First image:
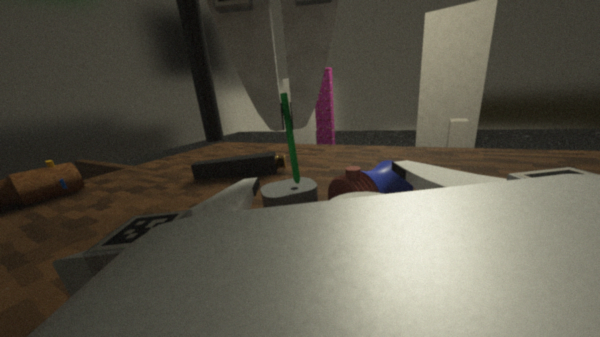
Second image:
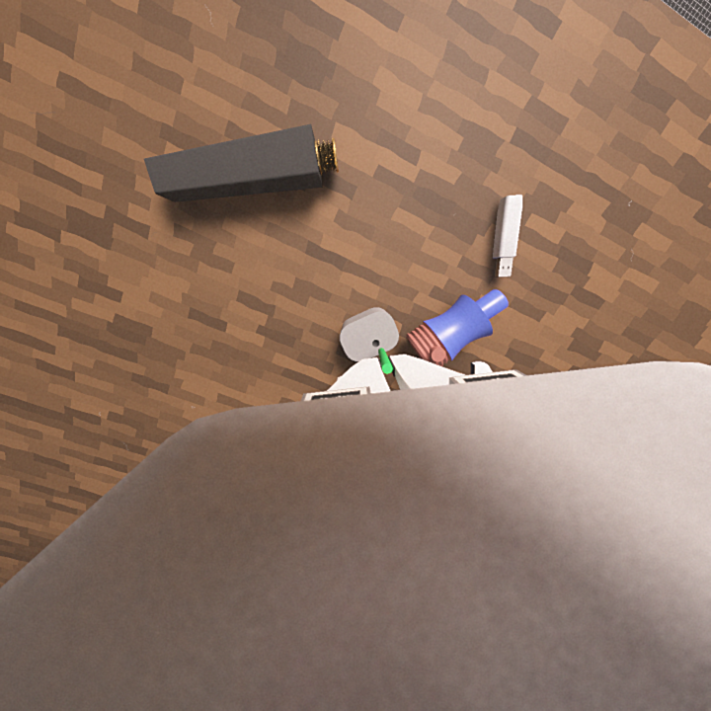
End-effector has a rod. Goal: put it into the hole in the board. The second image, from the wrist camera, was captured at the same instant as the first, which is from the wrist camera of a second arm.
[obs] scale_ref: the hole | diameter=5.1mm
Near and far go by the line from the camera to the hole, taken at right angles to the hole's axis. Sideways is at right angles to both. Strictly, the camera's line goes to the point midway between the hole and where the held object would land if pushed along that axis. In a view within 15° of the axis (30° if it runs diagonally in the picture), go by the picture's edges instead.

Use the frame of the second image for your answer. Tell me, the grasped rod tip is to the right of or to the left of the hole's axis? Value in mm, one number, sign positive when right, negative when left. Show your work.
Tip at x=381, y=350, hole at x=376, y=343
Gap along the axis ≈ 4.9 mm
Pushed straight in, it lands at x=380, y=348
Its miss has a component of 2.1 px right
Scale that way ≈ 1.54 px/mm
Offset = 2.1 / 1.54 = 1.4 mm
Answer: 1.4
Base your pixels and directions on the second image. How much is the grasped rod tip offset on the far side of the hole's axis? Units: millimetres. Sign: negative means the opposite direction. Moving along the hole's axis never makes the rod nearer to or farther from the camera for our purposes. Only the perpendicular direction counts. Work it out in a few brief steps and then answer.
The second image: tip at x=381, y=350, hole at x=376, y=343
The first image: tip at x=297, y=183, hole at x=294, y=188
Let g be the gap along the axis, d the offset away from the second image's camera, and s the offset to the right in the second image
s ≈ 1.3 mm
In the second image it looks 5.5 mm out along the axis: 0.27 g + 0.96 d - 0.01 s = 5.5
In the first image it looks 3.0 mm out along the axis: 0.92 g - 0.38 d + 0.09 s = 3.0
Solving: g = 4.9 mm, d = 4.4 mm
Answer: 4.4
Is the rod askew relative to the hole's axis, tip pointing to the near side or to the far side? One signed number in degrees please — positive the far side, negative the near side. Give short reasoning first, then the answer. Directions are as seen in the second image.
If it were straight, the rod would be seen about 18° from end-on
It's seen about 8° from end-on
Its rear end leans 18 - 8 = 10° to the near side, so its tip points to the far side
Answer: 10
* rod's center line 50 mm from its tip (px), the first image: x=284, y=101
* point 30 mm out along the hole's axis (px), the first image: x=289, y=143
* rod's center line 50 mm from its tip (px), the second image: x=386, y=366
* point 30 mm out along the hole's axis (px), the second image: x=381, y=357
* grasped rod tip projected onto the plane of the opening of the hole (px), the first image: x=298, y=190
